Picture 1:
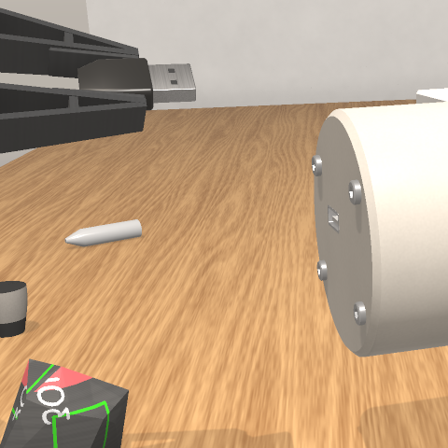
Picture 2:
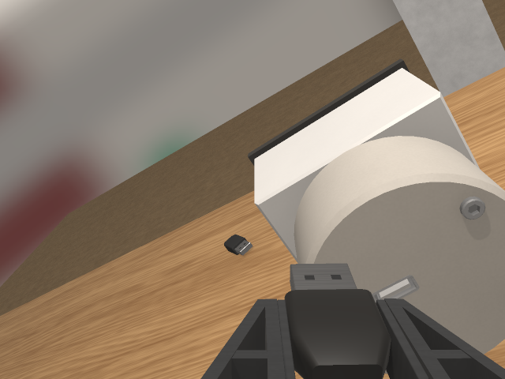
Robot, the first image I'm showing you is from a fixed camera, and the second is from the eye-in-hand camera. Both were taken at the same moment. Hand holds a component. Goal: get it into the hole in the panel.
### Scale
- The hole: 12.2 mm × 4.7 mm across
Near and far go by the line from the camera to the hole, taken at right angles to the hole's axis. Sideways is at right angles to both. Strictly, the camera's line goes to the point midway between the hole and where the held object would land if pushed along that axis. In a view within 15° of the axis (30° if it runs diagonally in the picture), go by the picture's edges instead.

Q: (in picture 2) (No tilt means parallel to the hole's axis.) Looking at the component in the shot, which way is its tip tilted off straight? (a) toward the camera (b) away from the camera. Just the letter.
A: b
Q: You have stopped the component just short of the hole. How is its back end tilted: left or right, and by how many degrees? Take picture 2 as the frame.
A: Right, 2°
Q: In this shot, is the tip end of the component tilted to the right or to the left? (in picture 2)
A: It's tilted to the left.
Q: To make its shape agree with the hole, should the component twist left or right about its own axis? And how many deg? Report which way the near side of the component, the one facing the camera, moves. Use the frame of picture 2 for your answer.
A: Left, 33°
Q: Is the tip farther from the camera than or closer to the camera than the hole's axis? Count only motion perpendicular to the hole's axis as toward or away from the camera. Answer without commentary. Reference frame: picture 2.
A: Closer
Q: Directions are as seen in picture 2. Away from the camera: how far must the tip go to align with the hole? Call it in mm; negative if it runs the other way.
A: +39.3
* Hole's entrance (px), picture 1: (333, 218)
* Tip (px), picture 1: (192, 82)
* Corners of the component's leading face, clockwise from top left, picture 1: (190, 63), (196, 88), (195, 101), (189, 75)
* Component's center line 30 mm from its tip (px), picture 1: (83, 86)
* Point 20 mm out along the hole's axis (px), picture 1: (267, 225)
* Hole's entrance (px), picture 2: (395, 291)
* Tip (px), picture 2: (318, 272)
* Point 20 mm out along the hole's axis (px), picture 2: (414, 335)
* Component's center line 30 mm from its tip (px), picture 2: (345, 372)
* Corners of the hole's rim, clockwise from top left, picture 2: (373, 295), (410, 276), (417, 287), (380, 306)
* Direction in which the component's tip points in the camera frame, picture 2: [-0.01, -0.35, 0.94]
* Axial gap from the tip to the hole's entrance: 37.3 mm
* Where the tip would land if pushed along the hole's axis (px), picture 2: (302, 198)
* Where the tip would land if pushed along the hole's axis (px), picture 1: (320, 75)
